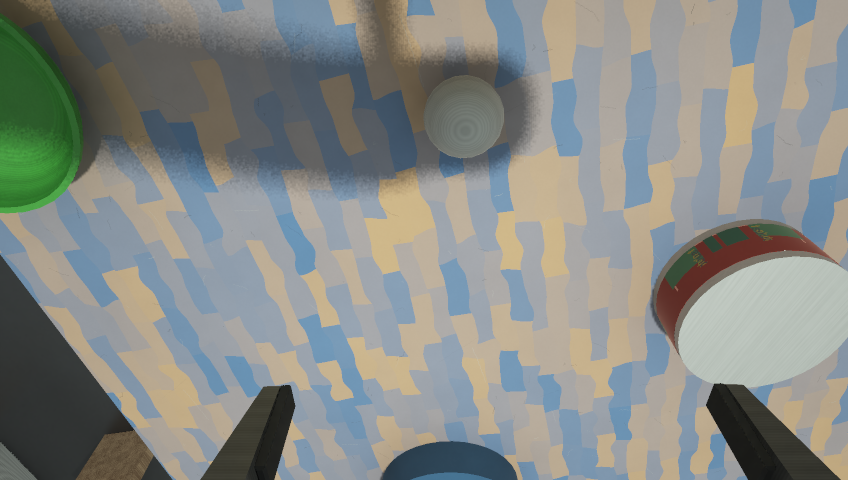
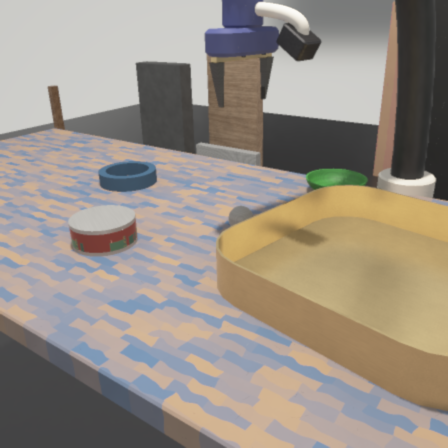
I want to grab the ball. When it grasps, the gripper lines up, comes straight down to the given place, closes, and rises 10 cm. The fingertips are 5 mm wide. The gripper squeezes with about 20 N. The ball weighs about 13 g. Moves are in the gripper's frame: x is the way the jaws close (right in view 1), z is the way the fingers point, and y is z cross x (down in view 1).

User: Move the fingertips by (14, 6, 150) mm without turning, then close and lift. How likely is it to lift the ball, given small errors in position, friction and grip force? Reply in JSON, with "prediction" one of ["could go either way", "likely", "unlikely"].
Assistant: {"prediction": "could go either way"}
